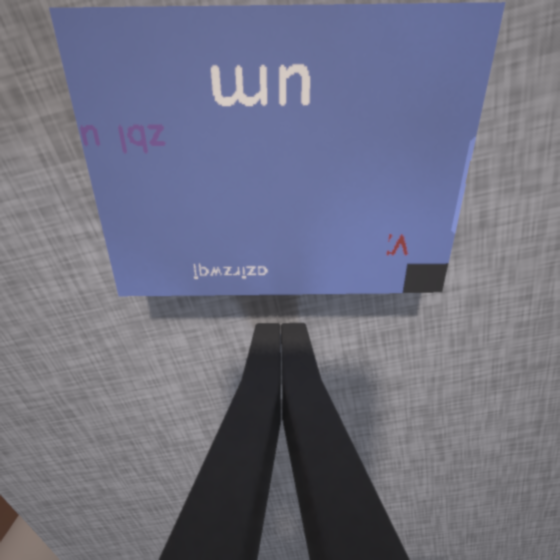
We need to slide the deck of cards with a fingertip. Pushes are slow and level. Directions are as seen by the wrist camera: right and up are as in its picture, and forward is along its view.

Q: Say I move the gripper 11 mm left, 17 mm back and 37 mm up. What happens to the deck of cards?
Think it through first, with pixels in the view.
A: The push goes from [280, 343] to [242, 222].
In the view, it goes mostly up.
The center of mass is at [278, 170].
The push's line passes left of the center of mass.
Pushing up, left of the center of mass, turns it clockwise.
Answer: It slides, and turns clockwise by about 5° (seen from above).
